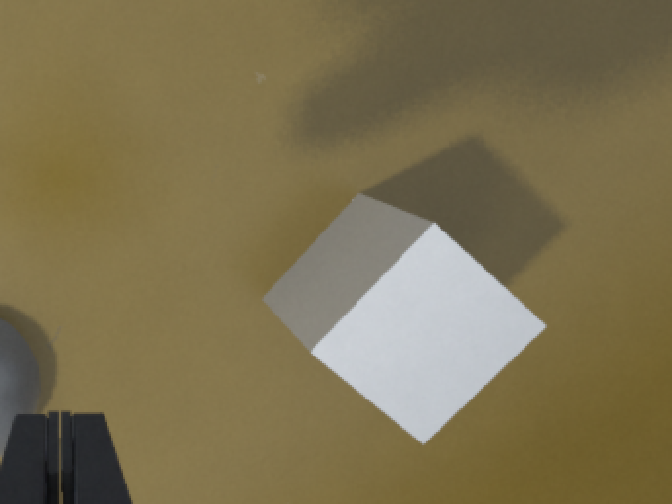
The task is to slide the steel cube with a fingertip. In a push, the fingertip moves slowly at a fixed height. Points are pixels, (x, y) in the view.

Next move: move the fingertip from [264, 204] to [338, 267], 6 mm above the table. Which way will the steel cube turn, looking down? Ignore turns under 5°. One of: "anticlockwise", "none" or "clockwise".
none
